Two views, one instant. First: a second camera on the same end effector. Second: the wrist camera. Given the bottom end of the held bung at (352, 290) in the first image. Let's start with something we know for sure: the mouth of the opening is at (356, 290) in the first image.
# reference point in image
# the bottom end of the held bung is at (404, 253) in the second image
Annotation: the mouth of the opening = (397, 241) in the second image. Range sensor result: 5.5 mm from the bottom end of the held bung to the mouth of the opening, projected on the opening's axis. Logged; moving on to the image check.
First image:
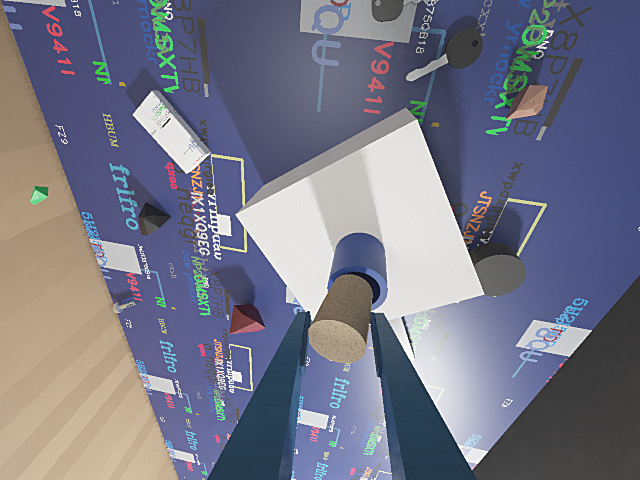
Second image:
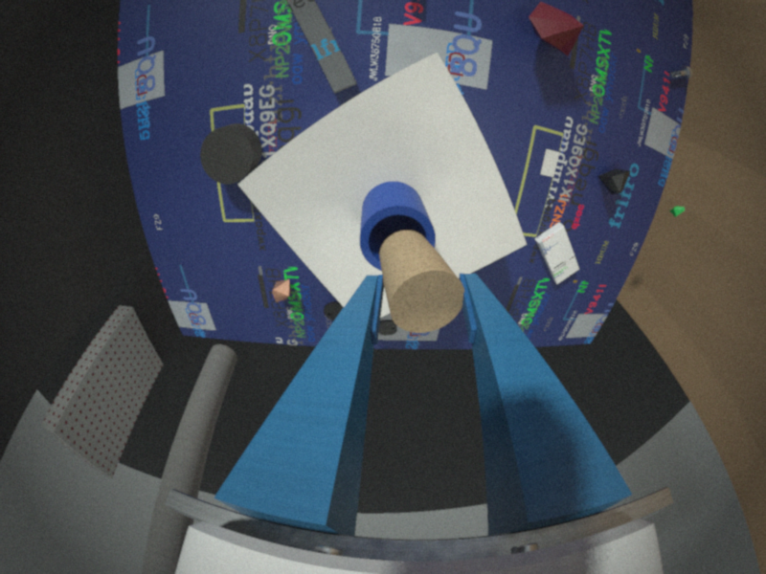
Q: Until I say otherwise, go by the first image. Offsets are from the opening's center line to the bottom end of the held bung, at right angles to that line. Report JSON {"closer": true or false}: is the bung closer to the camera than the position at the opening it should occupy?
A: {"closer": true}
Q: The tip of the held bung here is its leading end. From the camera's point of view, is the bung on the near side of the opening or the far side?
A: The near side.
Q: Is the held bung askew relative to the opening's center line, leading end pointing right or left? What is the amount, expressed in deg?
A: 8° right
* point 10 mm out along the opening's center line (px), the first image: (356, 301)
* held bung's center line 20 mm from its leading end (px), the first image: (345, 313)
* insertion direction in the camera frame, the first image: [0.16, -0.50, 0.85]
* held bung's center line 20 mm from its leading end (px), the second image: (414, 274)
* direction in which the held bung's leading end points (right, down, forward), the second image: [-0.17, -0.57, 0.81]
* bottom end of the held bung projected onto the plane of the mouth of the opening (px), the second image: (403, 248)
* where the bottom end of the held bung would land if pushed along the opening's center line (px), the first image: (352, 285)
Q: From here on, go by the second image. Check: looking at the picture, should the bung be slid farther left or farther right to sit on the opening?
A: Farther left
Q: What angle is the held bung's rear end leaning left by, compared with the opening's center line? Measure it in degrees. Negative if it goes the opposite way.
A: -8
